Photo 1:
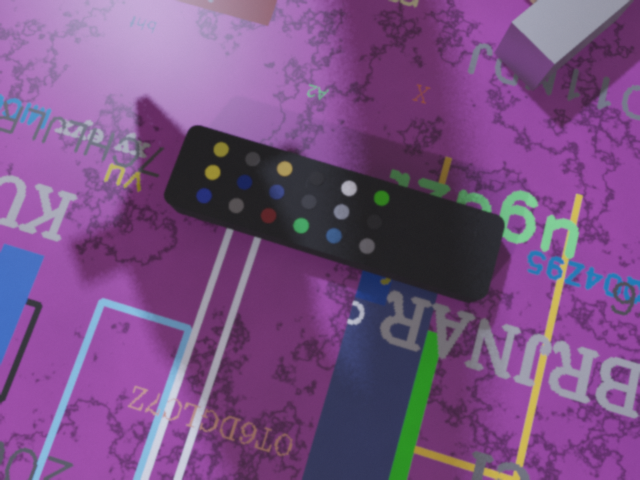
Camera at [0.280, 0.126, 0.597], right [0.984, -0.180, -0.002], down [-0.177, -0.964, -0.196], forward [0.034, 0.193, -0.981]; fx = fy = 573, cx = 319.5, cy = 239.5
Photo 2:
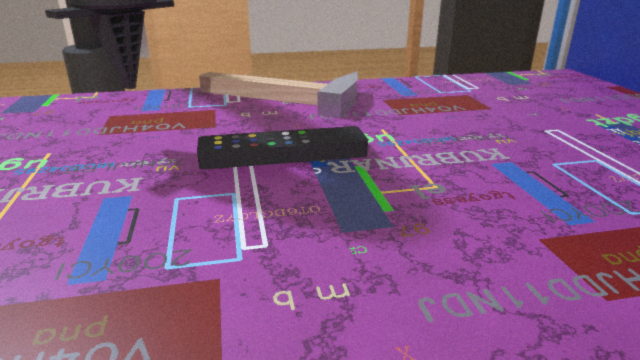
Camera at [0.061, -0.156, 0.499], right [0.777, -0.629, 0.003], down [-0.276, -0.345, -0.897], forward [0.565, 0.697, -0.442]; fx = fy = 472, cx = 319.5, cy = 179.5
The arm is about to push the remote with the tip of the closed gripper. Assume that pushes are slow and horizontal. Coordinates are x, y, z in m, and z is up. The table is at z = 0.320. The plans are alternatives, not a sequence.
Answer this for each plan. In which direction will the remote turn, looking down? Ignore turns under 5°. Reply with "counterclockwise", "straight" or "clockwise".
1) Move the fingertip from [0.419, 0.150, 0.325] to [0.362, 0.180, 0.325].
straight
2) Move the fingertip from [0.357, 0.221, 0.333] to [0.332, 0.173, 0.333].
clockwise
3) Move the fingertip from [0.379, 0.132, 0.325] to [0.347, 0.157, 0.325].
straight
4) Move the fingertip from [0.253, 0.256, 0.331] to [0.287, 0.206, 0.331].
counterclockwise
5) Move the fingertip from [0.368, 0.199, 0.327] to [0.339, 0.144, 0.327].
clockwise
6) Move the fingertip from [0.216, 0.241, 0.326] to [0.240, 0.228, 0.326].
straight
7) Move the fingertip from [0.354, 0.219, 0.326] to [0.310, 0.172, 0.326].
clockwise
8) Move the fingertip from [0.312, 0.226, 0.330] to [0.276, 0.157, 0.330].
counterclockwise
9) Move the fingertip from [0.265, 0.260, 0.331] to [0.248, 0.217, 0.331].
counterclockwise
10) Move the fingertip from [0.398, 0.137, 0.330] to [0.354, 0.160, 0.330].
straight
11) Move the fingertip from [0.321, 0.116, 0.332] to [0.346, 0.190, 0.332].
counterclockwise
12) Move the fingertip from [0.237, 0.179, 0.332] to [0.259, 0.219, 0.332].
clockwise
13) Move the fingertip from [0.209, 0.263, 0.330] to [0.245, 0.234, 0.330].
straight
